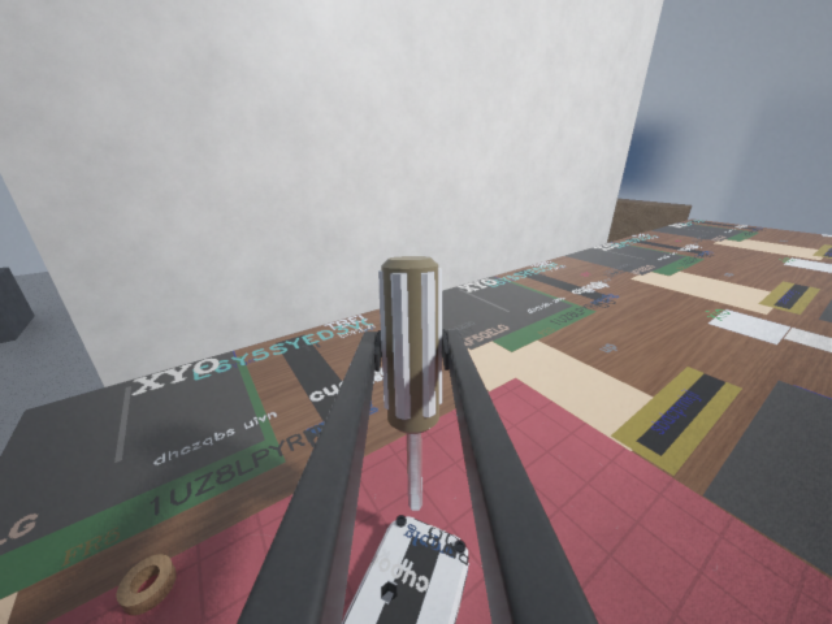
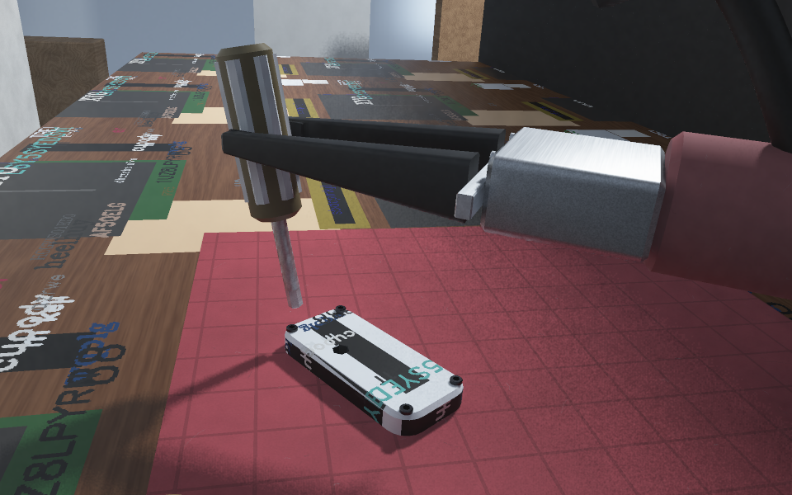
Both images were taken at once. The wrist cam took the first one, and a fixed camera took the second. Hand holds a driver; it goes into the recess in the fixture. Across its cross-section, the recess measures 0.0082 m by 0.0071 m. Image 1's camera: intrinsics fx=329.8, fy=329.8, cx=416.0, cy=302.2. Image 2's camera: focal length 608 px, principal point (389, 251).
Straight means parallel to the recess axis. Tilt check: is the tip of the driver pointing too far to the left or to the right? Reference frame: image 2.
right

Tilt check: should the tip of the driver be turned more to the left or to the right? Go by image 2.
left

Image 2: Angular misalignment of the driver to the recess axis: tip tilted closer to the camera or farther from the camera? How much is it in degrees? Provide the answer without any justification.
5° closer

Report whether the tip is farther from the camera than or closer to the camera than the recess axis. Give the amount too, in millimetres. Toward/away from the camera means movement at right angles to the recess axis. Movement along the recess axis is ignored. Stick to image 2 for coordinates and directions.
25.8 mm farther

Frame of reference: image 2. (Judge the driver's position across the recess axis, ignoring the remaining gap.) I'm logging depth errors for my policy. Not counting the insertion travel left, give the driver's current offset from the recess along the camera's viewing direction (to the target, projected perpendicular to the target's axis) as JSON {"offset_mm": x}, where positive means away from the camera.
{"offset_mm": 25.8}

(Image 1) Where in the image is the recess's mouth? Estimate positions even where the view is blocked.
(388, 591)

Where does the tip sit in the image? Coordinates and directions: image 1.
(415, 505)

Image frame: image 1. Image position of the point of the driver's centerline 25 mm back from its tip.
(414, 463)

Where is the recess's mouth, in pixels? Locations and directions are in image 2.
(340, 349)

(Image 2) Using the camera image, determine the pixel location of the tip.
(296, 305)

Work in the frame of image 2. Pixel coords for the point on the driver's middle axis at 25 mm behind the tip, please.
(286, 260)

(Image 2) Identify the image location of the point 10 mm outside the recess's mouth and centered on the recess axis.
(340, 331)

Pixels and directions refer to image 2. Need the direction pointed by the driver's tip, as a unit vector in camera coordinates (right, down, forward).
[0.13, 0.93, 0.34]

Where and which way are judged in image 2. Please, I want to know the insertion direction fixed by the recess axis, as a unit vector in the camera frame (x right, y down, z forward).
[-0.05, 0.91, 0.41]

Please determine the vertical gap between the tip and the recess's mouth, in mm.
9.6

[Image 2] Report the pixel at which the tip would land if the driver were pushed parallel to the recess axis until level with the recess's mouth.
(296, 322)

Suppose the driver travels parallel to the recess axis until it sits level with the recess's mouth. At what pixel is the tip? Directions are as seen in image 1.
(415, 517)
